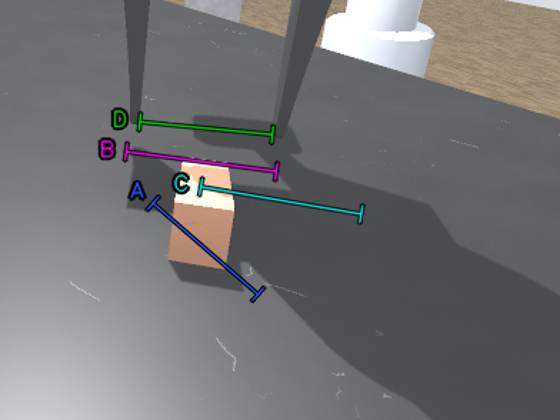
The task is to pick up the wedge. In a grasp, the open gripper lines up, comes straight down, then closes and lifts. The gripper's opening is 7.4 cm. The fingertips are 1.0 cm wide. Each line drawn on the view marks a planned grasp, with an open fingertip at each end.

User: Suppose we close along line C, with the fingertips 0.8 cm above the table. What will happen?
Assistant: A finger hits the wedge on the way in.
